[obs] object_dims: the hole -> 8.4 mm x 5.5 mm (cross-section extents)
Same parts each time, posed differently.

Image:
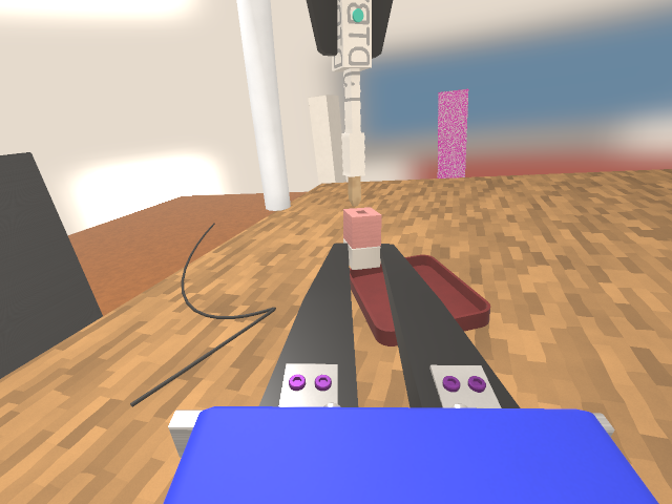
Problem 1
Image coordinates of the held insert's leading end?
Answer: [354, 205]

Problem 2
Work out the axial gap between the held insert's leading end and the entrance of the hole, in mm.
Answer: 3.9 mm

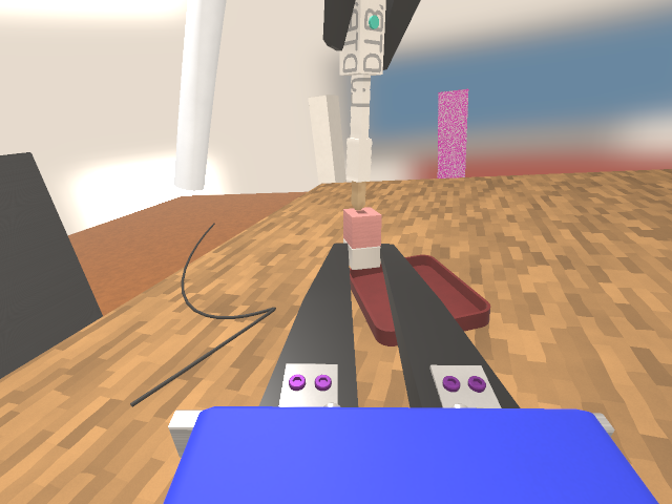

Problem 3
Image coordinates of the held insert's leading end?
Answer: [357, 210]

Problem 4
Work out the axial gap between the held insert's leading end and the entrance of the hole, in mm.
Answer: 1.2 mm

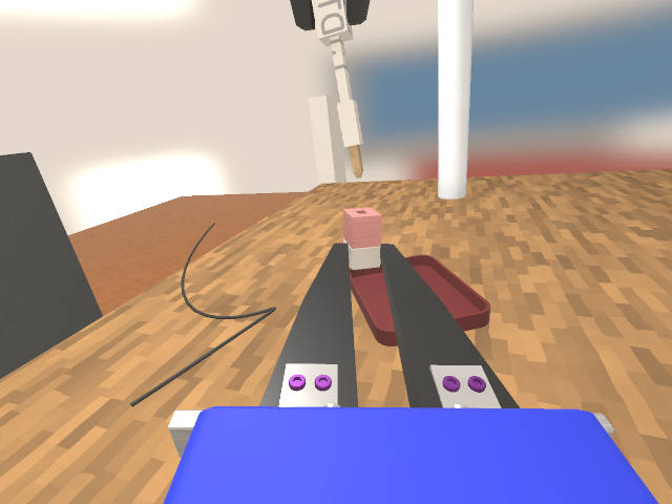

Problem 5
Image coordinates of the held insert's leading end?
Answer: [359, 177]

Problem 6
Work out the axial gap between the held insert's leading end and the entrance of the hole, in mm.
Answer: 19.6 mm

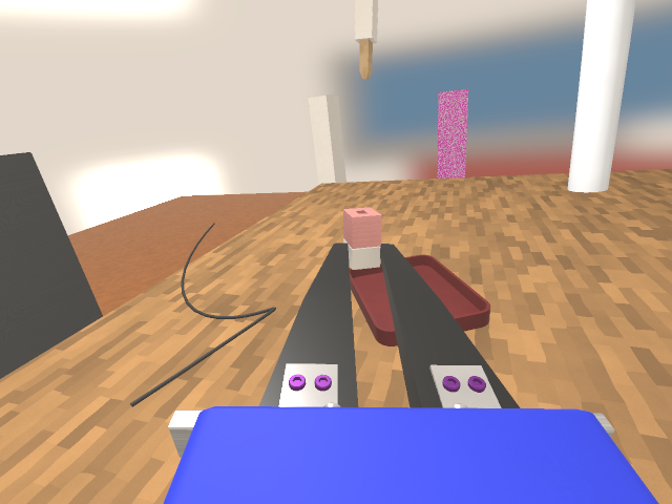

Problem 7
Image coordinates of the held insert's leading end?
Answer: [365, 79]

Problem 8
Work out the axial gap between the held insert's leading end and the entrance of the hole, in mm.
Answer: 69.2 mm

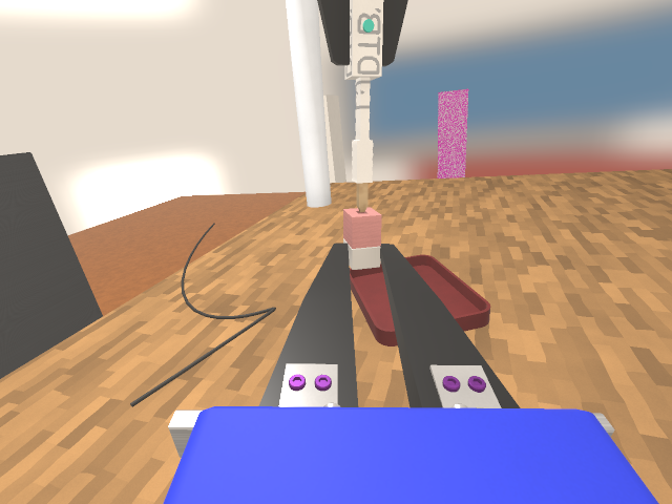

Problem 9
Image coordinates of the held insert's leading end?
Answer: [361, 211]

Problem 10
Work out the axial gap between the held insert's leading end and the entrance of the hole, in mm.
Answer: 0.2 mm

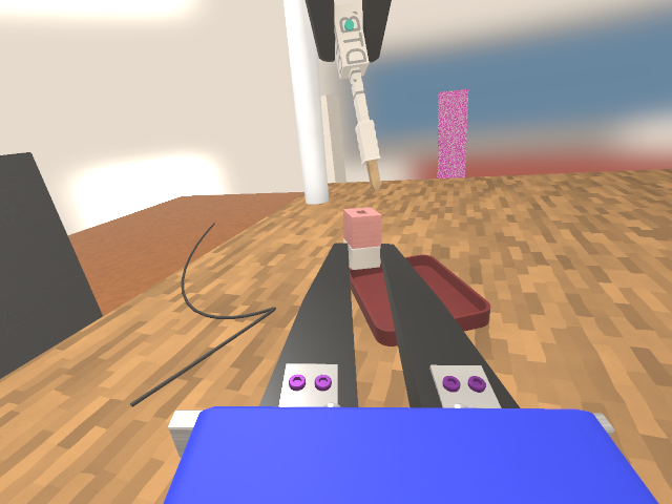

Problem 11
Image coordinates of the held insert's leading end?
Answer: [376, 190]

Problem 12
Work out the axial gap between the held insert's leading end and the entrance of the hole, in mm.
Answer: 10.5 mm

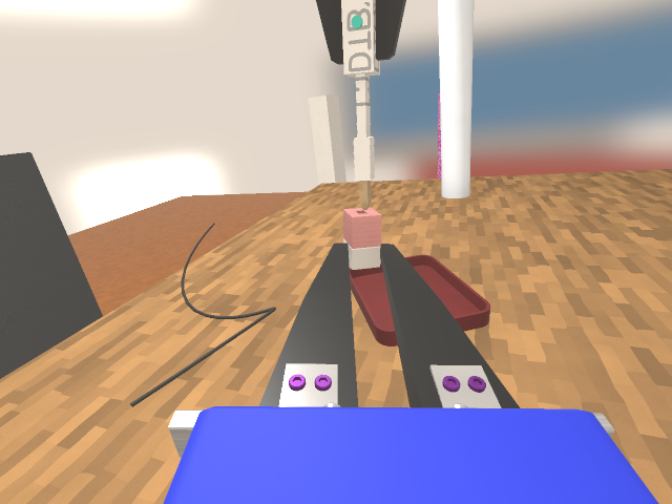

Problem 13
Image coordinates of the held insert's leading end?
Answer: [365, 209]

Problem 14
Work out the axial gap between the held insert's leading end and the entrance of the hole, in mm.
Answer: 1.6 mm

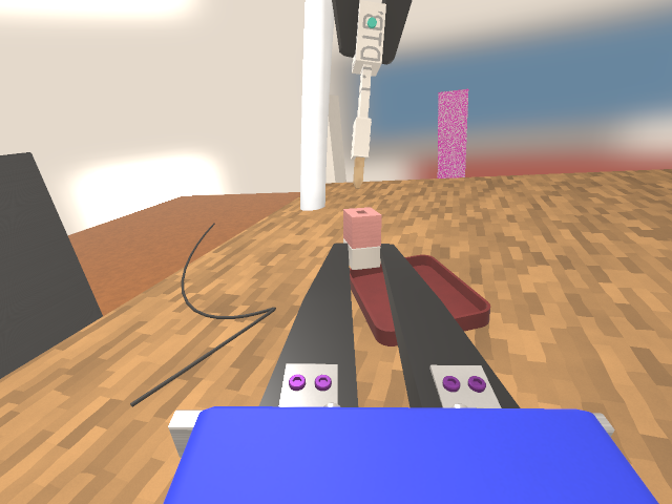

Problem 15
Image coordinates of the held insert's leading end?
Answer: [357, 188]

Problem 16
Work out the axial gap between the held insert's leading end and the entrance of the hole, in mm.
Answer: 12.2 mm
